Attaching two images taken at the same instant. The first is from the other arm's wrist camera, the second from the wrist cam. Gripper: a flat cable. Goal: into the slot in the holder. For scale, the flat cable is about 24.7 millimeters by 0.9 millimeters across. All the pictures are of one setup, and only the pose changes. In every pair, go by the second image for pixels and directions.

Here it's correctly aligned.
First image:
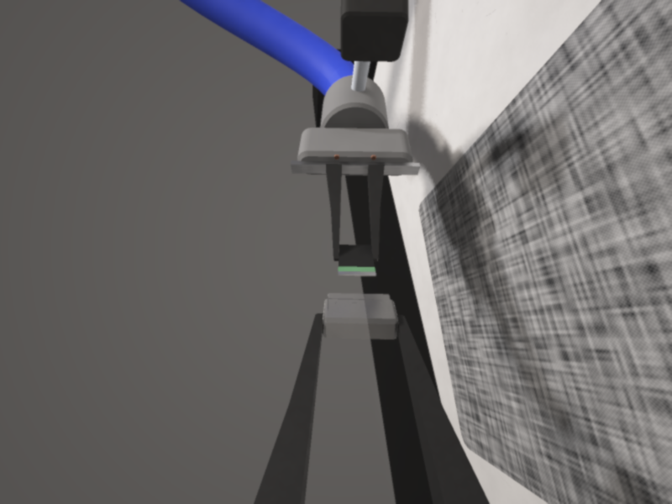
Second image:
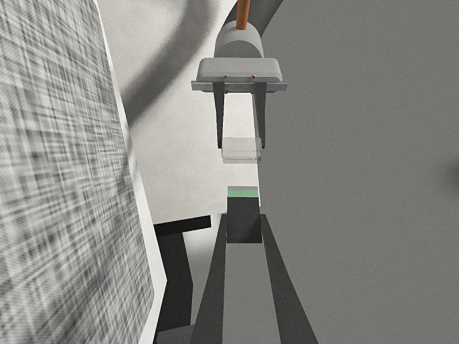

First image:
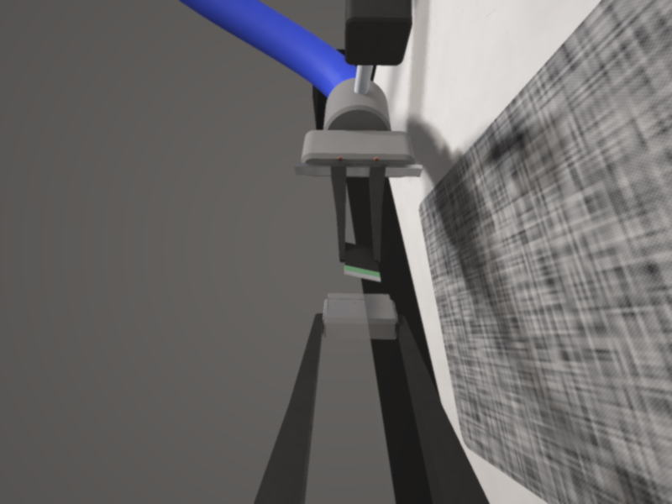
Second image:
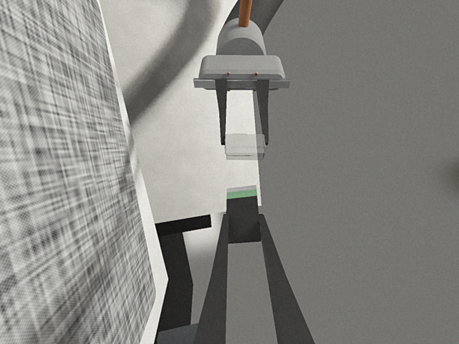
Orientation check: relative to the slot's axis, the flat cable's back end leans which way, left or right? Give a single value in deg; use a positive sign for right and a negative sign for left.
0
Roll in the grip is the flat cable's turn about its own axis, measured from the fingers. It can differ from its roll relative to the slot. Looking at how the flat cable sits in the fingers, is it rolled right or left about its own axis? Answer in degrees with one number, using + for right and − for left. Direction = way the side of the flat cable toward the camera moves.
-13
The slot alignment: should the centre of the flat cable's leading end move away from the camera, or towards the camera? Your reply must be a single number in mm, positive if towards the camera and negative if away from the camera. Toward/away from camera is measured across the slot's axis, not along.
3
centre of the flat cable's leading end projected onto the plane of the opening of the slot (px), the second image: (240, 158)

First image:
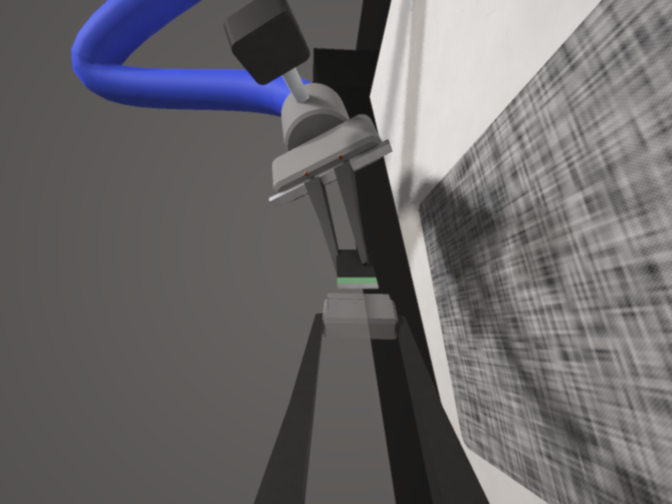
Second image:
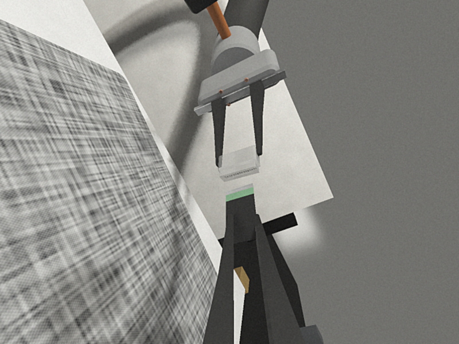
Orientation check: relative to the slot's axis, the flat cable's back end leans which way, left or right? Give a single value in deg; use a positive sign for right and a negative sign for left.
1
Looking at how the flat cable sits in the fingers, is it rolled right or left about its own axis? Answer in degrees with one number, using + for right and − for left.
-27
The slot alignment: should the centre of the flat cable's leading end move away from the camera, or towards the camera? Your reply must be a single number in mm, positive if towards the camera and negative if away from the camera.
0
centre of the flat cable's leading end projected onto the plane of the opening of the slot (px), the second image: (238, 174)
